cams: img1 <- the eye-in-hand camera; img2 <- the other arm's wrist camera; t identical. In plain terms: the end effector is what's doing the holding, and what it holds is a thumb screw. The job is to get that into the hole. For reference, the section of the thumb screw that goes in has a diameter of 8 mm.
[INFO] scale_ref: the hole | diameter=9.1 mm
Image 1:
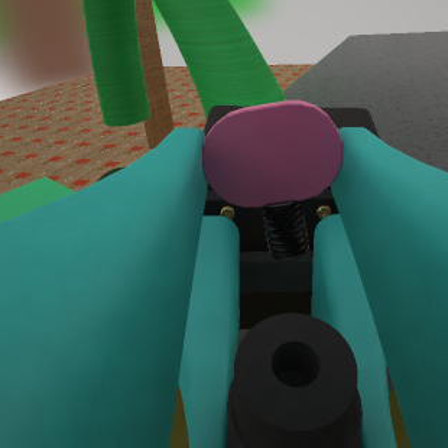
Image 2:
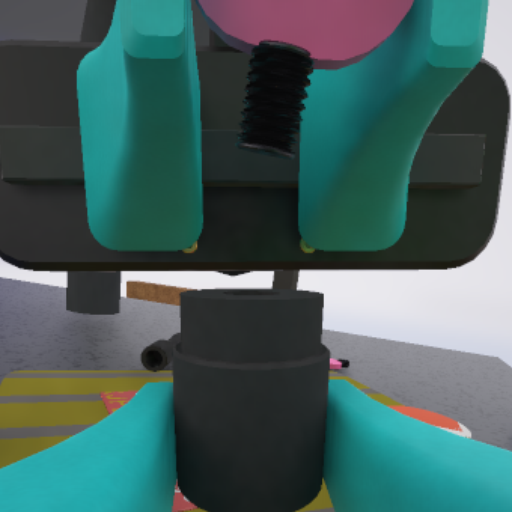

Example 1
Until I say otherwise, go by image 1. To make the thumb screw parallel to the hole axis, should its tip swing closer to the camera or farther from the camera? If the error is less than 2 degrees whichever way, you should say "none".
Farther
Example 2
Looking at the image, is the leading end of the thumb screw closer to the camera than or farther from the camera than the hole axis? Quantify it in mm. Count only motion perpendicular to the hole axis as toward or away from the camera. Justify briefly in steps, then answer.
Image 1: tip at [289, 251], hole at [295, 363]
Image 2: tip at [264, 153], hole at [251, 293]
Let g be the gap along the axis, d the offset away from image 1's camera, and s the offset to the right in image 1
s ≈ -1.8 mm
In image 1 it looks 17.5 mm out along the axis: 0.63 g + 0.78 d + 0.01 s = 17.5
In image 2 it looks 17.8 mm out along the axis: 1.0 g - 0.08 d = 17.8
Solving: g = 18.4 mm, d = 7.6 mm
So: Farther, 7.6 mm
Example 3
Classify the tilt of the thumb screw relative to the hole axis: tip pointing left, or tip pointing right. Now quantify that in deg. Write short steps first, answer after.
Tip at [289, 251]
20 mm back along its center line: [271, 149]
If it were straight, that would be at [292, 154]
The difference has a component of 21.7 px left
At about 5.53 px/mm, that's 21.7 / 5.53 = 3.9 mm
Its rear end leans asin(3.9 / 20) = 11° that way, so its tip points right
So: Right, 11 degrees
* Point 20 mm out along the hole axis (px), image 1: [298, 273]
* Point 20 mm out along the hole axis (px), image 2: [253, 155]
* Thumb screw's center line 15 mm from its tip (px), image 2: [292, 7]
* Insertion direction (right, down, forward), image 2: [-0.01, 0.97, 0.25]
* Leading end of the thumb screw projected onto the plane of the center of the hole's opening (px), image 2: [261, 297]
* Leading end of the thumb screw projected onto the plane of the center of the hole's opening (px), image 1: [287, 327]
